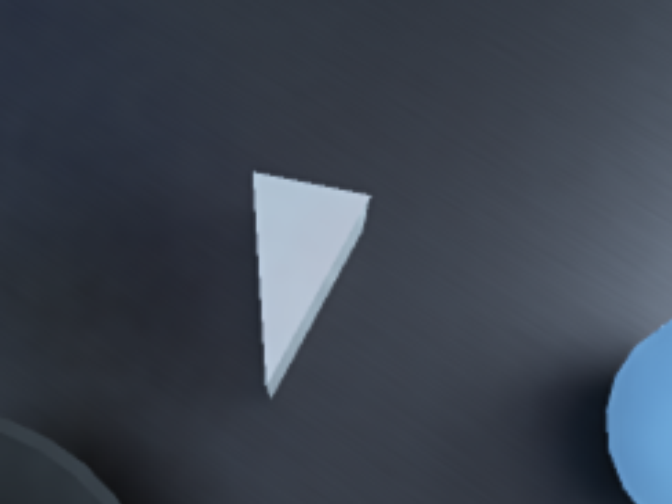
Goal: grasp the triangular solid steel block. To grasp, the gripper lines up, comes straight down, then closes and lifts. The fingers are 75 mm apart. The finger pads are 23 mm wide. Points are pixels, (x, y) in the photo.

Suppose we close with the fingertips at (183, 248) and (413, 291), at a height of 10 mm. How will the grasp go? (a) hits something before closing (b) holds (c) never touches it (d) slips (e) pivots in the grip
b
